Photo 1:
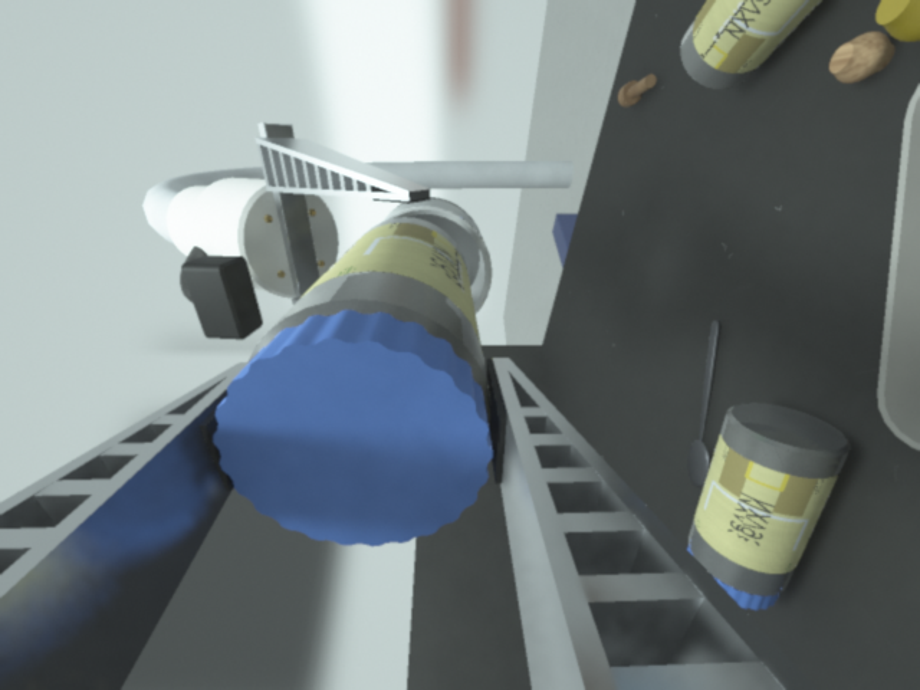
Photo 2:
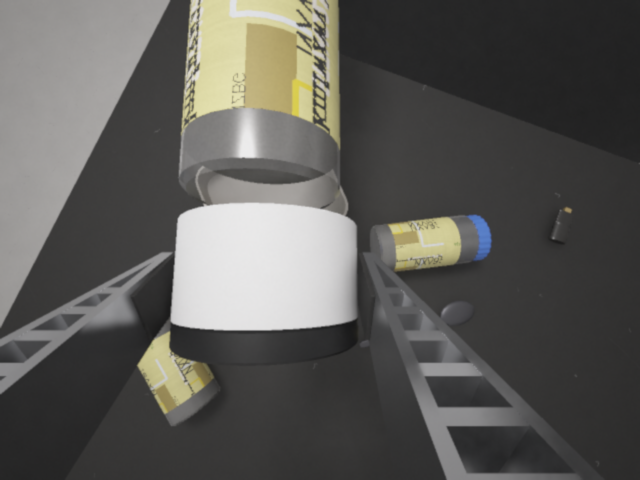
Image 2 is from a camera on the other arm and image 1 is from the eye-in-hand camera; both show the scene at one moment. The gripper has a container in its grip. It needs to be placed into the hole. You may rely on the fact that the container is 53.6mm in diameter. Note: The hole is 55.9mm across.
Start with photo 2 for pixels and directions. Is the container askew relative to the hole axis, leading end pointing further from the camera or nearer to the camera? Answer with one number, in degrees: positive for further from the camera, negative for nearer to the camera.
0

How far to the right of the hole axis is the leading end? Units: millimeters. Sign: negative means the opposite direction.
-3.1

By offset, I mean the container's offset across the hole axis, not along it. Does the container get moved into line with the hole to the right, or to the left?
right

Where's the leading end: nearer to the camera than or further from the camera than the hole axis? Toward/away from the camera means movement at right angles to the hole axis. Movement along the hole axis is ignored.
Nearer

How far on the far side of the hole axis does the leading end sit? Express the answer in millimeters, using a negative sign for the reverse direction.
-7.3
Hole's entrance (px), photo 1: [427, 276]
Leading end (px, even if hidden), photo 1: [409, 278]
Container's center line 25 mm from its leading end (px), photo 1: [403, 297]
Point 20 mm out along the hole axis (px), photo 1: [425, 289]
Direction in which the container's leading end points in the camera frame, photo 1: [-0.03, -0.48, 0.88]
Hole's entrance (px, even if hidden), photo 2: [272, 227]
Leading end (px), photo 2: [264, 198]
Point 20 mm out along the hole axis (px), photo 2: [273, 177]
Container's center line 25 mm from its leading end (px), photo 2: [266, 132]
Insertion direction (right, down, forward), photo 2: [0.00, 0.99, -0.13]
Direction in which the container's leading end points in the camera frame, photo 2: [0.00, 0.99, -0.13]
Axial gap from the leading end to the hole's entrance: 8.9 mm
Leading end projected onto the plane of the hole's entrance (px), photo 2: [263, 223]
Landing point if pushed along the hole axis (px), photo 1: [410, 273]

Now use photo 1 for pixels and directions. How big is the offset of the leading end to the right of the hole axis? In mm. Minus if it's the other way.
-7.9

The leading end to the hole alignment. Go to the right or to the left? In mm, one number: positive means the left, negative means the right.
-7.9

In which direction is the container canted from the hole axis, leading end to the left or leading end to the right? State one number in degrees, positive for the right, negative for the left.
0
